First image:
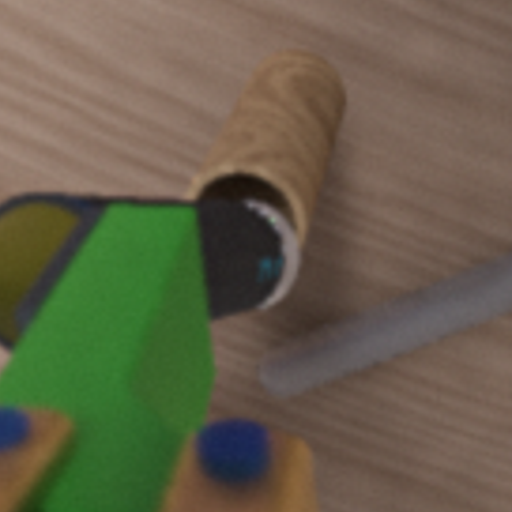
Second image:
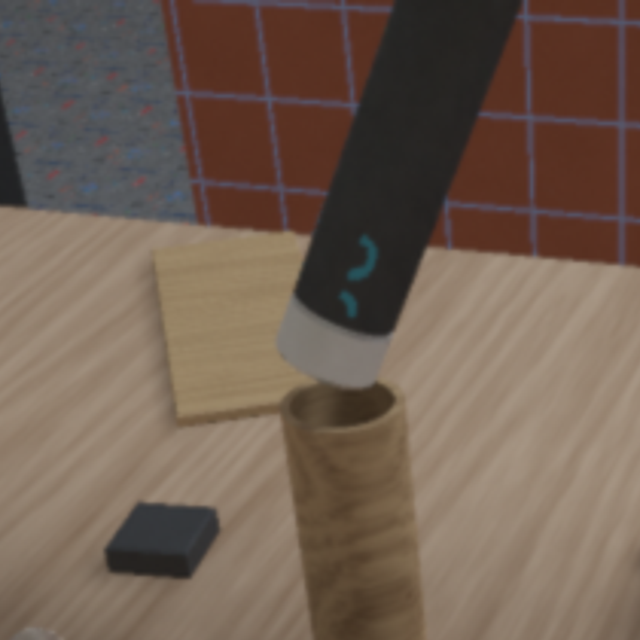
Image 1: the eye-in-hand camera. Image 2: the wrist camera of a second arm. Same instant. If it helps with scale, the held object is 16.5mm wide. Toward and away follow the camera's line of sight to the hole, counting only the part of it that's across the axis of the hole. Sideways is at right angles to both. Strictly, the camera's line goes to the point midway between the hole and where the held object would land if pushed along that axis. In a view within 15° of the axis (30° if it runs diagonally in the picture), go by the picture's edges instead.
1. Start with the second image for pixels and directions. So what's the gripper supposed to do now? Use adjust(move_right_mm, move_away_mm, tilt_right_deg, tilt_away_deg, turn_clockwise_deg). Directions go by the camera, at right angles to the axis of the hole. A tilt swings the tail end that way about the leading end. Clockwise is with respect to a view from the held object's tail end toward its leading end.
adjust(2.2, 1.8, -26, -3, 0)
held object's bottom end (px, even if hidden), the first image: (248, 255)
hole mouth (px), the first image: (243, 221)
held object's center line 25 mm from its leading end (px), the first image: (199, 261)
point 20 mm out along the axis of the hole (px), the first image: (218, 281)
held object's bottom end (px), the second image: (324, 365)
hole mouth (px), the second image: (342, 402)
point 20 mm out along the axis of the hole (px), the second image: (328, 283)
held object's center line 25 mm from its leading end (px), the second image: (379, 215)
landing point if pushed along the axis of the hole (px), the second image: (329, 409)
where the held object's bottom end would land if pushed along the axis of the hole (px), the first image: (256, 233)
